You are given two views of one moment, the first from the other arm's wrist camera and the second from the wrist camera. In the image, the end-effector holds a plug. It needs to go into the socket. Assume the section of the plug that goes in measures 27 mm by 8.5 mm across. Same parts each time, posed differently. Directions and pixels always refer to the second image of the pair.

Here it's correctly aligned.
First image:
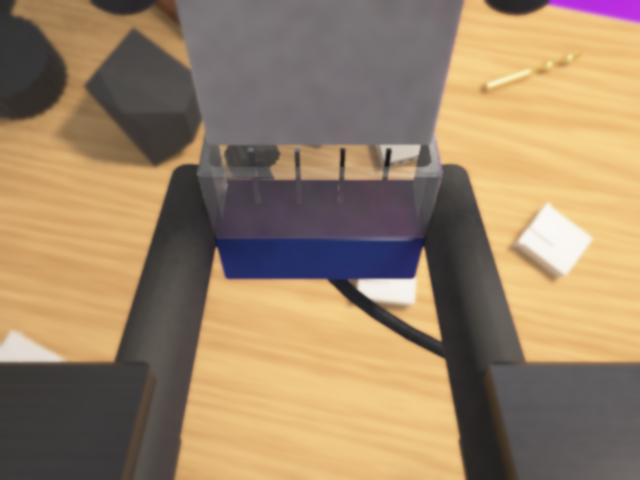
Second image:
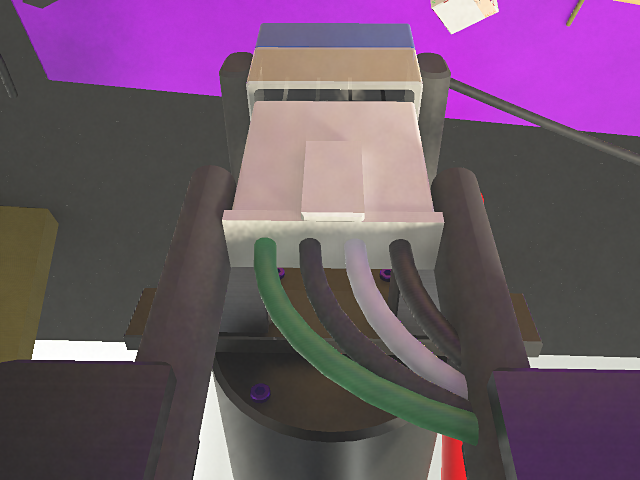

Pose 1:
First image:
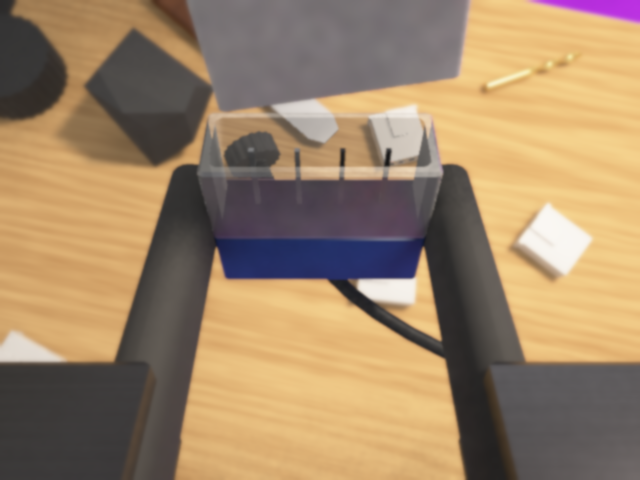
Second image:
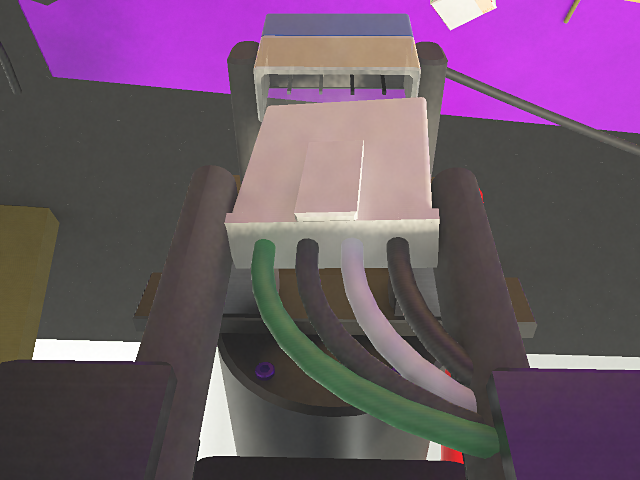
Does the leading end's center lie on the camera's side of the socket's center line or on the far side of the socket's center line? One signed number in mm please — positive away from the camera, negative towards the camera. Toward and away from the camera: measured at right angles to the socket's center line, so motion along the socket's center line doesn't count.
-0.7
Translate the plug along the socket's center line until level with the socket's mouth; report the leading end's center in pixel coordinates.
(345, 93)
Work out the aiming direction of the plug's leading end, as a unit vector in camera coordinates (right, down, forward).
[0.11, -0.71, 0.70]
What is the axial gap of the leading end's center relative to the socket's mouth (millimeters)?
9.6 mm

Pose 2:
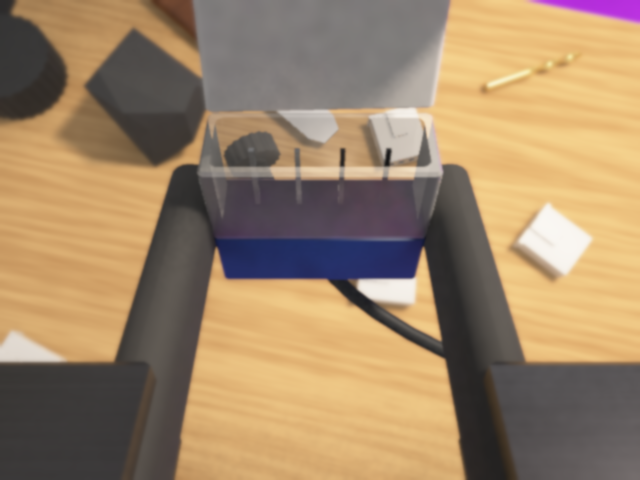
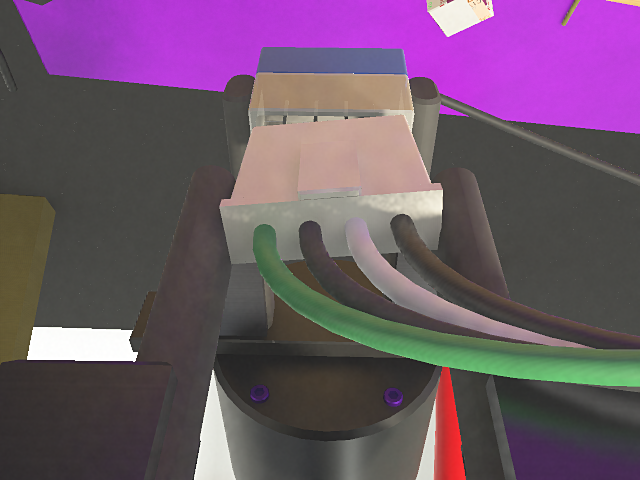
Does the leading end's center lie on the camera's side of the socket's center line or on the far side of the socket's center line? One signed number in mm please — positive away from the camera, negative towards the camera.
-2.4
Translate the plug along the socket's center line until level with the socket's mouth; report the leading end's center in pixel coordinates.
(330, 126)
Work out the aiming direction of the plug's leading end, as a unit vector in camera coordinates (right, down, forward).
[0.00, -0.53, 0.85]
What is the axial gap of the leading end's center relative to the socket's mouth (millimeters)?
5.2 mm

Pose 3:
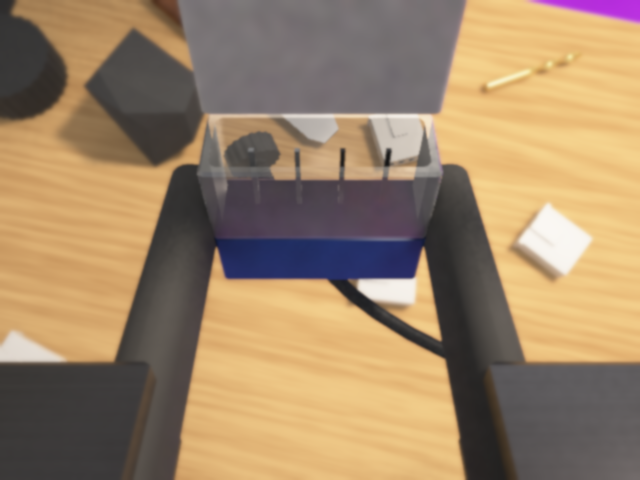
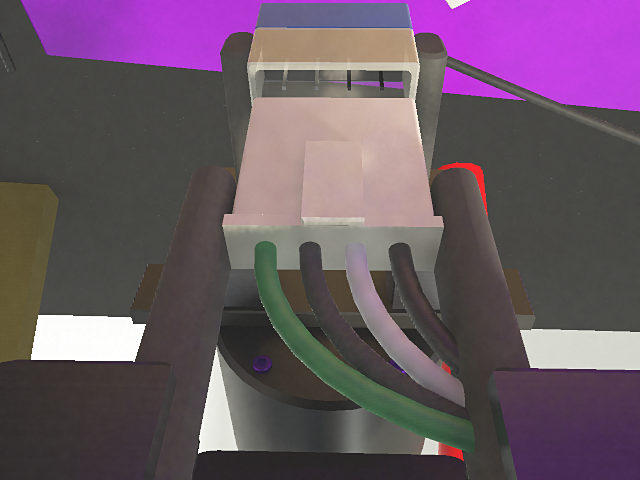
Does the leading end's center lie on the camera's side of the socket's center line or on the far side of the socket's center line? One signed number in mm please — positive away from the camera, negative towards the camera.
0.0
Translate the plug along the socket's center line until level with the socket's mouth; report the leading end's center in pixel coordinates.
(333, 93)
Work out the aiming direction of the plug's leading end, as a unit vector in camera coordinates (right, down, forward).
[0.02, -0.74, 0.67]
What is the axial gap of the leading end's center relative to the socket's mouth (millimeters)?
7.7 mm

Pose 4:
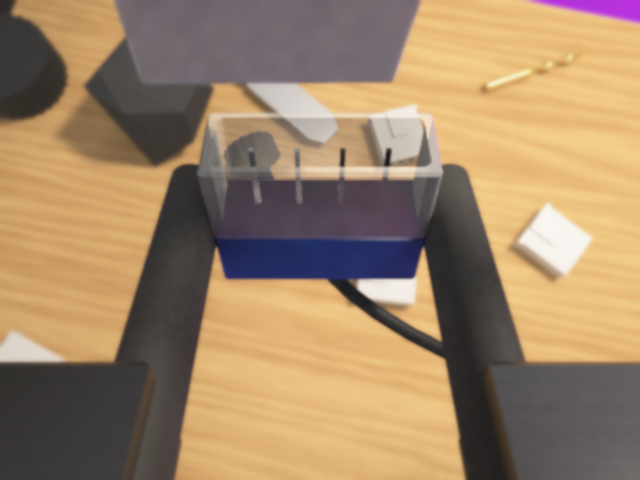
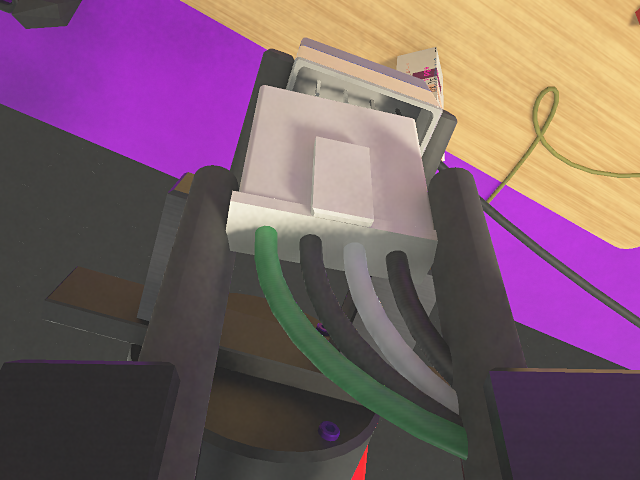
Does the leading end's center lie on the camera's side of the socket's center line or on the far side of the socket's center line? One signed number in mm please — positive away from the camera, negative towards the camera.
-2.2
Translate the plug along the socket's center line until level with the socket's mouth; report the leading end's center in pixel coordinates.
(334, 102)
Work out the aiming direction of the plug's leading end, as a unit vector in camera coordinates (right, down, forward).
[0.02, -0.71, 0.70]
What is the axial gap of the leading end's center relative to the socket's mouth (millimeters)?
12.9 mm

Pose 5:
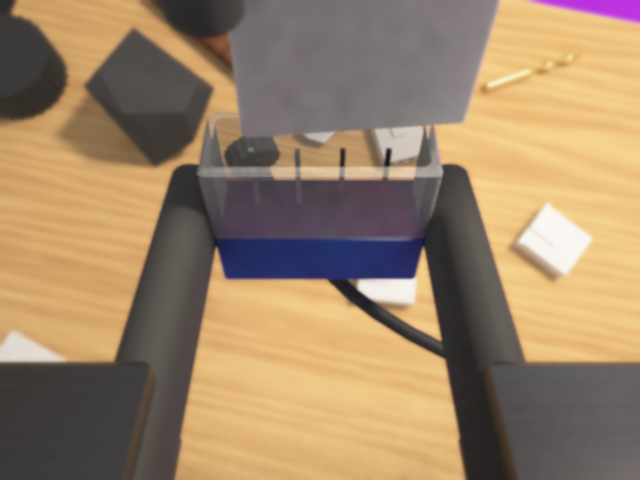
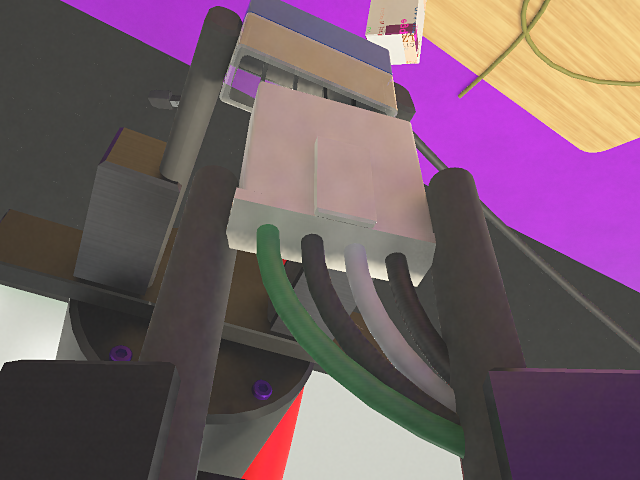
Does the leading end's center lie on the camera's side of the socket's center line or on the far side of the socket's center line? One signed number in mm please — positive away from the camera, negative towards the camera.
+0.3
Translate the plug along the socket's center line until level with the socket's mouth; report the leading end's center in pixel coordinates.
(331, 108)
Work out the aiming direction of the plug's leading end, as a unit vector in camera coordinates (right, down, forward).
[0.00, -0.71, 0.70]
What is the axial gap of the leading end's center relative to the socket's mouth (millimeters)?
4.2 mm
